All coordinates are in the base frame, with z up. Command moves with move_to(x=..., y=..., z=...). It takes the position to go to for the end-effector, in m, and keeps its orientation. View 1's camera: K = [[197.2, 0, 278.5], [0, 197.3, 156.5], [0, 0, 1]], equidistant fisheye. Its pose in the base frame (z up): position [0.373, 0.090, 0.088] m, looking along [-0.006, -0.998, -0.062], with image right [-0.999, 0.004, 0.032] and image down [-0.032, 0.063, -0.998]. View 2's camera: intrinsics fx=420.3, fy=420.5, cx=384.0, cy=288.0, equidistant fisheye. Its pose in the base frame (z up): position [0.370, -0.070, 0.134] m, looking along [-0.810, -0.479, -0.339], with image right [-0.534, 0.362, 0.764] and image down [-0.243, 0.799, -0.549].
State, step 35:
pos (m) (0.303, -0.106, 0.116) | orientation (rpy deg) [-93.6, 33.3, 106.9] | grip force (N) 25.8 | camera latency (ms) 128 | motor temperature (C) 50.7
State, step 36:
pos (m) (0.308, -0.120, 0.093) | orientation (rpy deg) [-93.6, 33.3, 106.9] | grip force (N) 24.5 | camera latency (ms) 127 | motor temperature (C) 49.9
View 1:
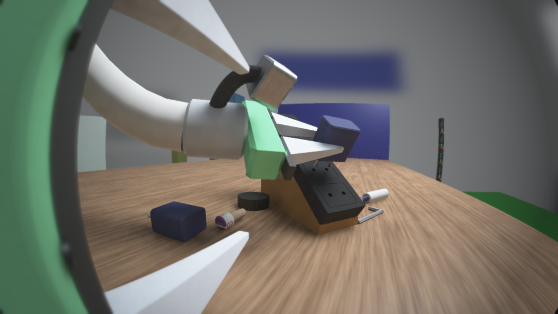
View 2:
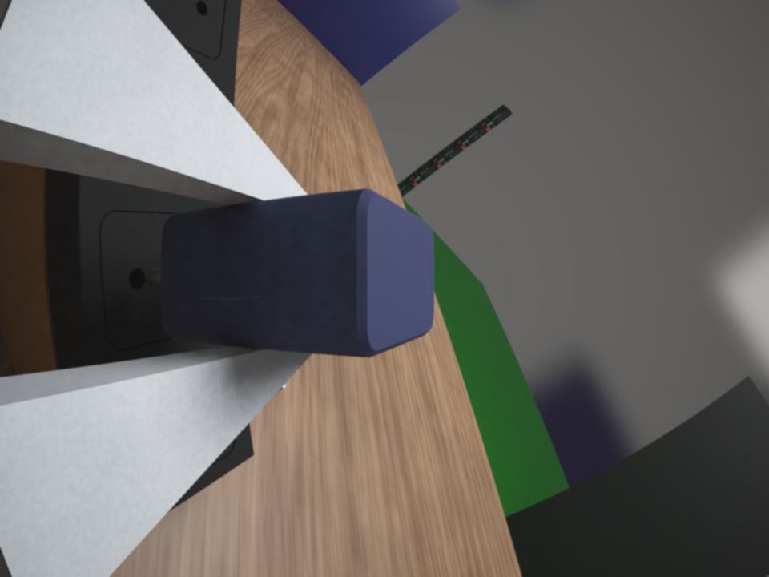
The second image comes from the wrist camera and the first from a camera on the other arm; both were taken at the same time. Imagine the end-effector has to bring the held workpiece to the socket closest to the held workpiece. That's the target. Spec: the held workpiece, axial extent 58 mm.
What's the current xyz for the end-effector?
(0.308, -0.120, 0.093)
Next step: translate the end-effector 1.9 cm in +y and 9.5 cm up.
move_to(x=0.308, y=-0.101, z=0.188)
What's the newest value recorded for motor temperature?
49.9 C
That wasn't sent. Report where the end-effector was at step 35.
(0.303, -0.106, 0.116)
